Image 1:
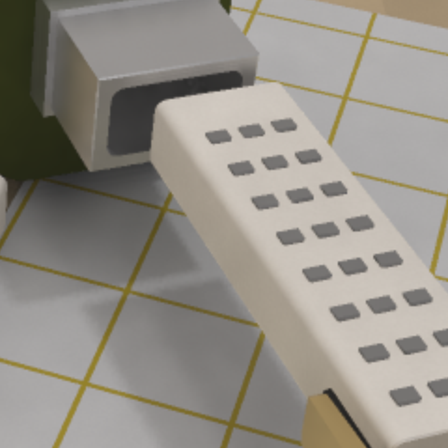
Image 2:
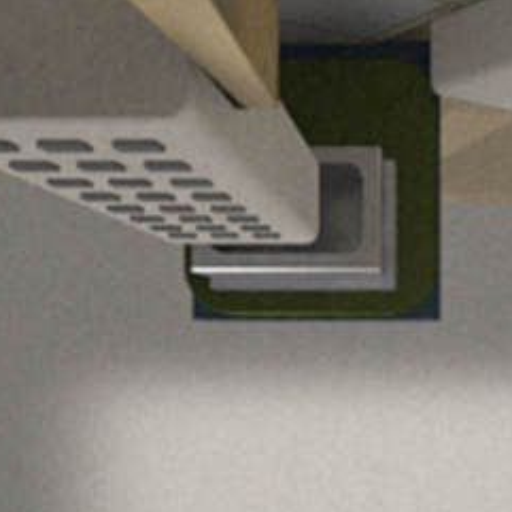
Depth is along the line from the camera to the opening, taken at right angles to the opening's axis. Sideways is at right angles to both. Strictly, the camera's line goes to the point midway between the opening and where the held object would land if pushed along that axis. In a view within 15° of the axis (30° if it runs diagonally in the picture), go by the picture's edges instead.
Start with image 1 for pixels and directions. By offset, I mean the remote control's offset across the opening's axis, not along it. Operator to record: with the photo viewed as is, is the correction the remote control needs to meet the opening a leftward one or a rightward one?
Leftward

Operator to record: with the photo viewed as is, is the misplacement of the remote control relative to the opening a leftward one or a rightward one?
Rightward

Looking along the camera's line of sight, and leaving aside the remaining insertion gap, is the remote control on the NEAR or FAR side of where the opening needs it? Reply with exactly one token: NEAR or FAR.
FAR

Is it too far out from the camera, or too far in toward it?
Too far out from the camera, 5.8 mm.

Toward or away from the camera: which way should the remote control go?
Toward the camera
